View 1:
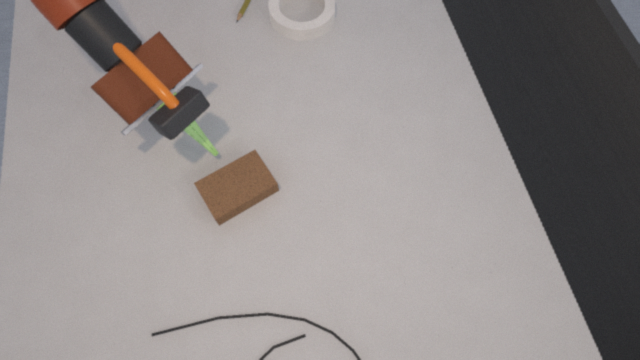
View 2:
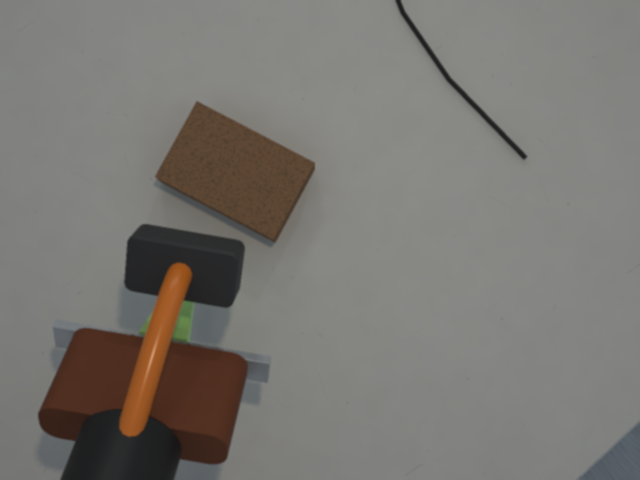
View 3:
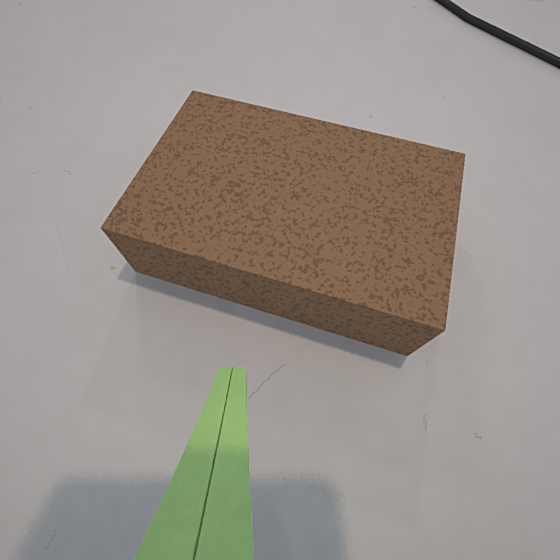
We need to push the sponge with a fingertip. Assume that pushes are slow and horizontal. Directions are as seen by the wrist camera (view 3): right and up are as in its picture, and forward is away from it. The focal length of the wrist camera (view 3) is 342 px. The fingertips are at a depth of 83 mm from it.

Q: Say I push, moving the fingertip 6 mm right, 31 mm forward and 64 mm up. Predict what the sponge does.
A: It slides, and turns clockwise by about 30° (seen from above).

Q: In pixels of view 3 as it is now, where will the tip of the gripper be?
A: (265, 159)

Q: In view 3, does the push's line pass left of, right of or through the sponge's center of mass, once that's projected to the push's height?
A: Left of it

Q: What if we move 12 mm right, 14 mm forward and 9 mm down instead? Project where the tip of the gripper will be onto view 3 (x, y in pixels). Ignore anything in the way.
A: (281, 393)

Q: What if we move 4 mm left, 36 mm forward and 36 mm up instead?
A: (235, 244)

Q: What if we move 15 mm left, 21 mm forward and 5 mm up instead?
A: (194, 340)
